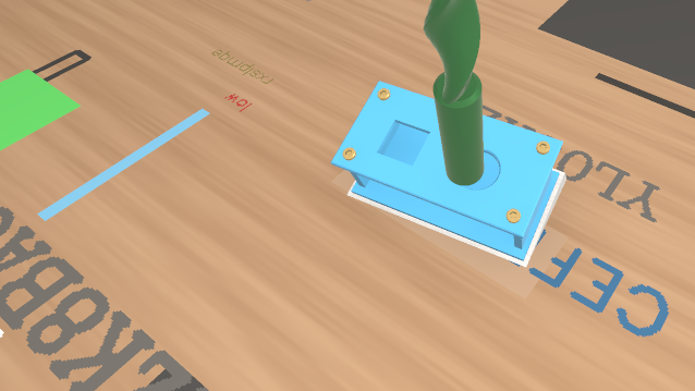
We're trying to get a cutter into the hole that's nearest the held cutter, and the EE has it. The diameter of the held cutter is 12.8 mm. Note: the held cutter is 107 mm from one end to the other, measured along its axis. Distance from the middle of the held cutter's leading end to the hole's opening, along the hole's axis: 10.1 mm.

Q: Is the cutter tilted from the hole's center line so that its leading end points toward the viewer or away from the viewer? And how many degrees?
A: 1° toward
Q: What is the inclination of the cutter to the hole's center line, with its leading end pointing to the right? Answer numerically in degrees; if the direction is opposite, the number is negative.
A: -4
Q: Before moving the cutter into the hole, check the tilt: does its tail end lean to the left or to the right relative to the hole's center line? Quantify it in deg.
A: 4° right
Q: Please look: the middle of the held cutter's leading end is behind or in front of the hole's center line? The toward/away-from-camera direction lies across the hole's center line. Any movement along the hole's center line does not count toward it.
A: In front
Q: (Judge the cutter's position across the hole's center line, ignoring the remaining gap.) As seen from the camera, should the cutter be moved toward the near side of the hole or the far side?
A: far
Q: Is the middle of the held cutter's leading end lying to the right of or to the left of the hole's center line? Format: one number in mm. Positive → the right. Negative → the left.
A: -4.3
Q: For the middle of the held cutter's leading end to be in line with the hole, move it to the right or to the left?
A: Right
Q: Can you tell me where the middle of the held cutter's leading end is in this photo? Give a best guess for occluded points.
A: (465, 170)
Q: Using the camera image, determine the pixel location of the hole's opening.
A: (477, 168)
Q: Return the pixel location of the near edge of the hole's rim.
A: (481, 188)
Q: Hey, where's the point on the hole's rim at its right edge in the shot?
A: (498, 163)
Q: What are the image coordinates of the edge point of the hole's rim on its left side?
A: (455, 173)
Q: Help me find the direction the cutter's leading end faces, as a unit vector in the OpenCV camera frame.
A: [0.06, 0.46, 0.89]
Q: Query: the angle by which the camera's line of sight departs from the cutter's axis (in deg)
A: 27
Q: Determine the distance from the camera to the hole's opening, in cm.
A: 19.6 cm
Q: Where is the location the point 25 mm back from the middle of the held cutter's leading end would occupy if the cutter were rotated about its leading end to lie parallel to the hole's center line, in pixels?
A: (456, 133)
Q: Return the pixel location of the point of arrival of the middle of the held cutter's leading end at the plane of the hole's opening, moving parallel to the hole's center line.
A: (468, 182)
